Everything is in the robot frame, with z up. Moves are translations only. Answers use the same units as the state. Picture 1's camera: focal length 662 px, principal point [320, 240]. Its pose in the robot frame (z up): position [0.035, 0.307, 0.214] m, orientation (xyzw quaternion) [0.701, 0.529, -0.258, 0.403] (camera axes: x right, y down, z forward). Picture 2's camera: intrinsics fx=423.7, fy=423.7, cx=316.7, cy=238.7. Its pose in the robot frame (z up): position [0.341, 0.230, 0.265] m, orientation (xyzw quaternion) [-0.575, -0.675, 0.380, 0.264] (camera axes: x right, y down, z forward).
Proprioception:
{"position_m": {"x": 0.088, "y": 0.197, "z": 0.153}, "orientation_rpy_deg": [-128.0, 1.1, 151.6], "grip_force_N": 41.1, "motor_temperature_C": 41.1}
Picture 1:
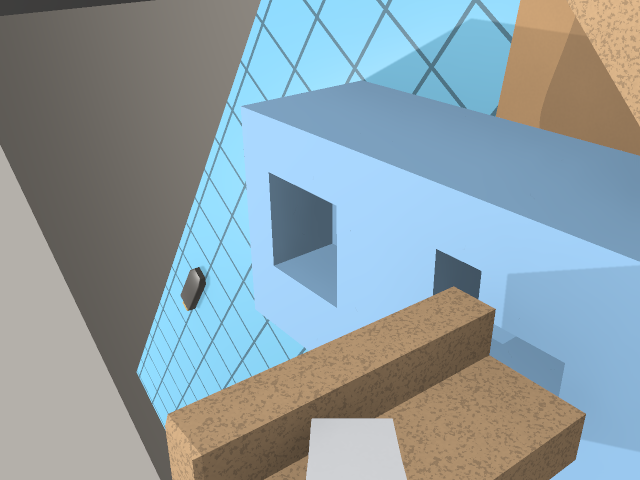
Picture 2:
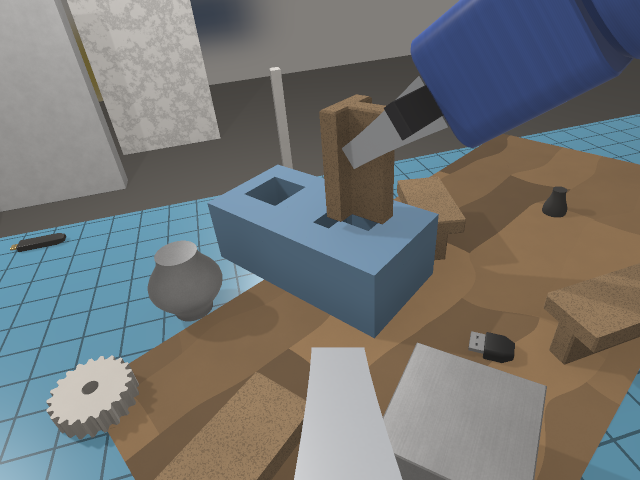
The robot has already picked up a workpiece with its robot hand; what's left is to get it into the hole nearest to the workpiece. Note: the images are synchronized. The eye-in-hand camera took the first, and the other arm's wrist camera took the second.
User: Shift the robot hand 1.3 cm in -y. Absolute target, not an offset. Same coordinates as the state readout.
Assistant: {"x": 0.088, "y": 0.184, "z": 0.153}
